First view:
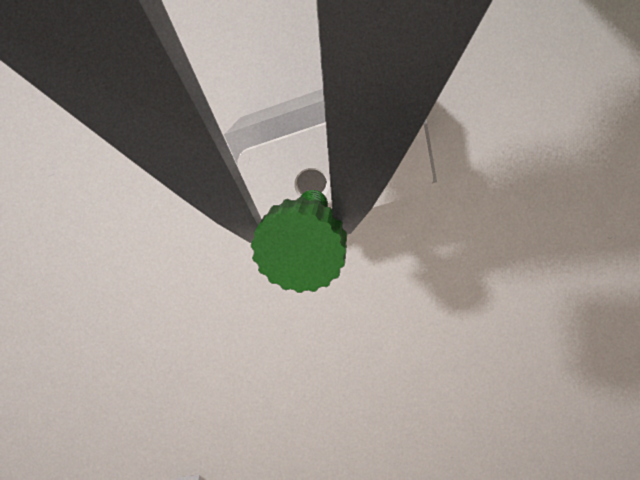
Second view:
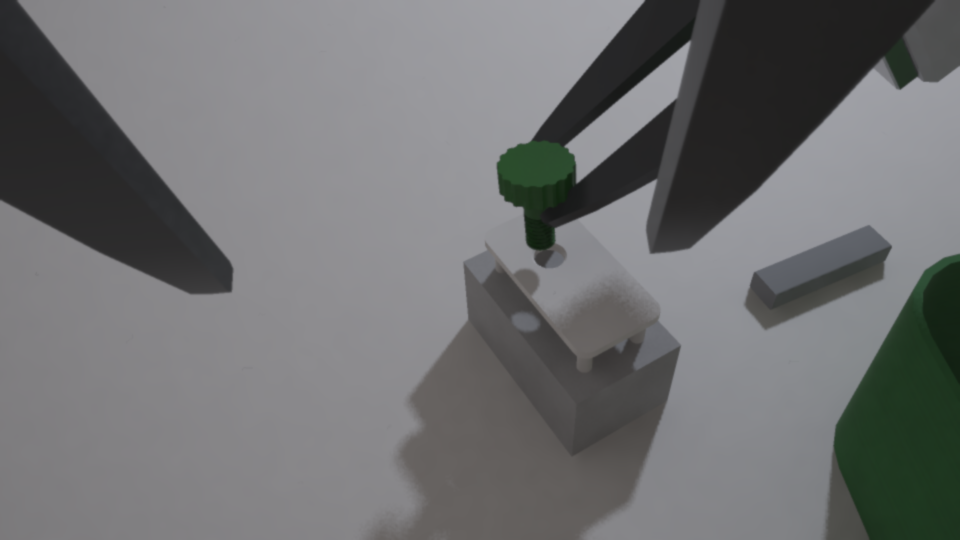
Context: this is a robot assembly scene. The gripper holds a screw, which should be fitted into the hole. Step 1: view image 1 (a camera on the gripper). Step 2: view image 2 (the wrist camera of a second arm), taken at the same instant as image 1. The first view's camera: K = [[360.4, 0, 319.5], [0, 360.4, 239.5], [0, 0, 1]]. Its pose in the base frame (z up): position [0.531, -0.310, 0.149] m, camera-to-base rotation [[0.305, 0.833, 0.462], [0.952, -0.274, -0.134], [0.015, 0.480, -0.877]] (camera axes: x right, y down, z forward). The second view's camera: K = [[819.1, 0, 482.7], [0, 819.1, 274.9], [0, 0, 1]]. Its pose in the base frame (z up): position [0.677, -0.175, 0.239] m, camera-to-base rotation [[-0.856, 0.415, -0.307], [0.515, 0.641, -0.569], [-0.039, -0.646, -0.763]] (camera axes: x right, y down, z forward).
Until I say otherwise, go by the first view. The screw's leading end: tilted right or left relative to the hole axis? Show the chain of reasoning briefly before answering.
Leading end at [313, 203]
30 mm back along its center line: [298, 252]
If it were straight, that would be at [313, 250]
The difference has a component of 15.0 px left
At about 3.99 px/mm, that's 15.0 / 3.99 = 3.8 mm
Its tail end leans asin(3.8 / 30) = 7° that way, so its leading end points right
So: right
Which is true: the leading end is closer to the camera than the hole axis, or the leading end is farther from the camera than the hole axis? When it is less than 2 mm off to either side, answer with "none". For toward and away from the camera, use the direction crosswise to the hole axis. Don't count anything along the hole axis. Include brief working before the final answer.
The first view: leading end at [313, 203], hole at [311, 184]
The second view: leading end at [540, 241], hole at [549, 255]
Let g be the gap along the axis, d the offset away from the first view's camera, and s the offset to the right in the first view
s ≈ 0.6 mm
In the first view it looks 5.9 mm out along the axis: 0.34 g + 0.94 d - 0.01 s = 5.9
In the second view it looks 4.4 mm out along the axis: 0.66 g - 0.22 d - 0.72 s = 4.4
Solving: g = 8.4 mm, d = 3.2 mm
So: farther
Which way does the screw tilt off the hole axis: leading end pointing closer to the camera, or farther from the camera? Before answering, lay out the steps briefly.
If it were straight, the screw would be seen about 23° from end-on
It's seen about 25° from end-on
Its tail end leans 25 - 23 = 2° farther from the camera, so its leading end points closer to the camera
So: closer
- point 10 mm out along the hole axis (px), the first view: [311, 195]
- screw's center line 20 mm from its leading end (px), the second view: [537, 192]
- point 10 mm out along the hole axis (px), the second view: [549, 235]
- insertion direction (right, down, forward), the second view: [0.04, 0.65, 0.76]
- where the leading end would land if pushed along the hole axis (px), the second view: [540, 258]
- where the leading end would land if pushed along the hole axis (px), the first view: [313, 193]
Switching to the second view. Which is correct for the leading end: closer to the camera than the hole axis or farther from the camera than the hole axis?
closer
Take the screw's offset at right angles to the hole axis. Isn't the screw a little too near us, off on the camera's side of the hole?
Yes
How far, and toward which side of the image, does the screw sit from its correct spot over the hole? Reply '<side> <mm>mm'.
left 2.9mm
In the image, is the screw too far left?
Yes
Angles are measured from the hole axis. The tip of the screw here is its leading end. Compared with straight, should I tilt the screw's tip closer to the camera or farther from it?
Farther from the camera.
